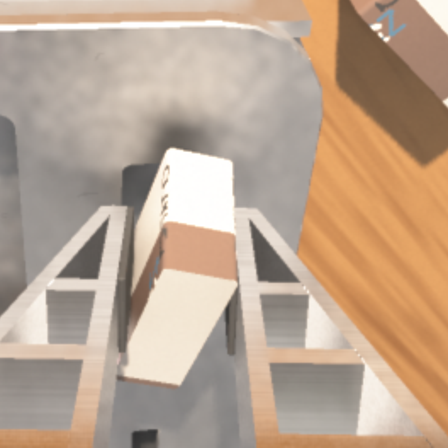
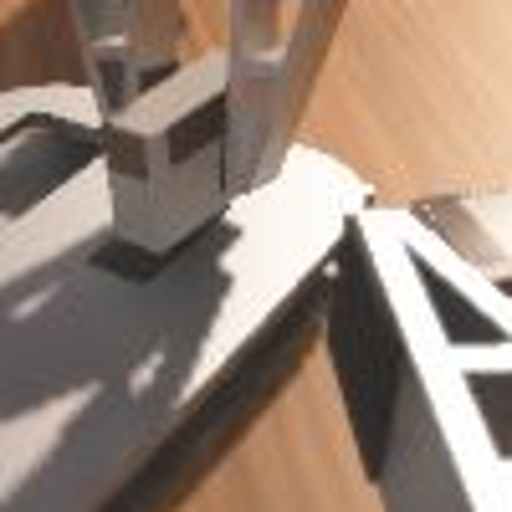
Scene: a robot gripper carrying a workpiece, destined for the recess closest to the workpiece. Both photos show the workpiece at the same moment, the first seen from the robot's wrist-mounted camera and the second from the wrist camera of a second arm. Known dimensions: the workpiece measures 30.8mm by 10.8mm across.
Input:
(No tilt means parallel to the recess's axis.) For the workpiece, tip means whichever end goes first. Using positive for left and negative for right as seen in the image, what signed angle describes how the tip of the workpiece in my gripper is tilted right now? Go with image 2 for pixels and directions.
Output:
-10°
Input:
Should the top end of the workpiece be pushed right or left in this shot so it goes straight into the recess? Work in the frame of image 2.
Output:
Right.
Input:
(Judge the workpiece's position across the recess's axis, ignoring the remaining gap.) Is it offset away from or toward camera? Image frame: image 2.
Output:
Away
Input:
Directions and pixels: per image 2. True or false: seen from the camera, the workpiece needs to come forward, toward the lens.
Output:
True
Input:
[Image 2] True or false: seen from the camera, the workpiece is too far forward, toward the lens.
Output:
False
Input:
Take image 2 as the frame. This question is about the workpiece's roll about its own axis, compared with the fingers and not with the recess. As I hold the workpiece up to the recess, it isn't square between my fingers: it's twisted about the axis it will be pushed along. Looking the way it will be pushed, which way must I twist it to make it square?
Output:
Counterclockwise
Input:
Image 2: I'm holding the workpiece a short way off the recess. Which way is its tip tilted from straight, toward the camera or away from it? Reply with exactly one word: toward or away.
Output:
away
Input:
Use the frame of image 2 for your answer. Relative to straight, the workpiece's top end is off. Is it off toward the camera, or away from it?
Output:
toward
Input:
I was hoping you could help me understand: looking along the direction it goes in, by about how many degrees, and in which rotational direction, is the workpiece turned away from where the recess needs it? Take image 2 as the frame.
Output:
13° clockwise
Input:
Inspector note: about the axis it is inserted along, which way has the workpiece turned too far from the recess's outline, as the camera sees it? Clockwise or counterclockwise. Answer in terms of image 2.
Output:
clockwise
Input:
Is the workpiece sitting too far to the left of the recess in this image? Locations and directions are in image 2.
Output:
No
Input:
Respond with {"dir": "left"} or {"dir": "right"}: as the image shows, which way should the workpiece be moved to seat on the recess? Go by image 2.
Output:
{"dir": "left"}
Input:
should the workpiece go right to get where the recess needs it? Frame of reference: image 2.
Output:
no
